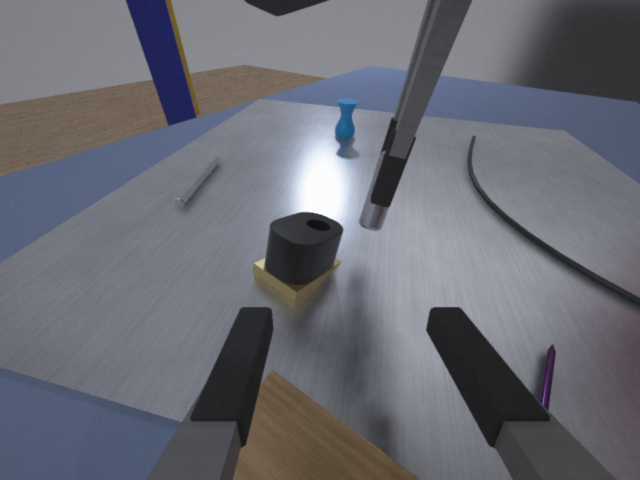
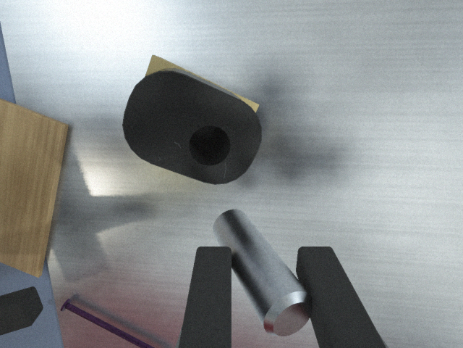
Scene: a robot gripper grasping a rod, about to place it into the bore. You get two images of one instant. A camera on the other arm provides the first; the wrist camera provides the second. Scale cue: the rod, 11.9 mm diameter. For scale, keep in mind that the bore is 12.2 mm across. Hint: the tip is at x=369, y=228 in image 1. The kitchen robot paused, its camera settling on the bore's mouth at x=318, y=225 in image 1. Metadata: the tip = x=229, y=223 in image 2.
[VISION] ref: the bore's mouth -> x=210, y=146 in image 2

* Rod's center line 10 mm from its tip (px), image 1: x=375, y=209
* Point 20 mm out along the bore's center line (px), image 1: x=327, y=186
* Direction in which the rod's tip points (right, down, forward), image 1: [-0.27, 0.93, 0.26]
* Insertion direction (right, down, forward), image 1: [-0.21, 0.86, 0.46]
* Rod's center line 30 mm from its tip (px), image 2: x=275, y=293
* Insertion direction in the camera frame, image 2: [-0.14, -0.38, 0.91]
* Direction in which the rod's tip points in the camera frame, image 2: [-0.36, -0.38, 0.85]
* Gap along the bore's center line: 3.6 mm
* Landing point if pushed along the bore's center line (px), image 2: x=227, y=217
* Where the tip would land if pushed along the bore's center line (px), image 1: x=366, y=234

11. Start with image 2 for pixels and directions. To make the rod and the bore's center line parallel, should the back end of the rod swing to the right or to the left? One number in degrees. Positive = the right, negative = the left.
-12

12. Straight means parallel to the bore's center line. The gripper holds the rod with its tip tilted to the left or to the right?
The tip is tilted to the left.

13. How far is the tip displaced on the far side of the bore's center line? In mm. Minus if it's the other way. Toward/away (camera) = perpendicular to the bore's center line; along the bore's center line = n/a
+25.2

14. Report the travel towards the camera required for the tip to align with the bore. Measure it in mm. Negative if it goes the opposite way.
+25.2

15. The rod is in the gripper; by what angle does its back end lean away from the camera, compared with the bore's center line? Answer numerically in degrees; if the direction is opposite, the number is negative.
+4

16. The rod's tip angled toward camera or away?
toward
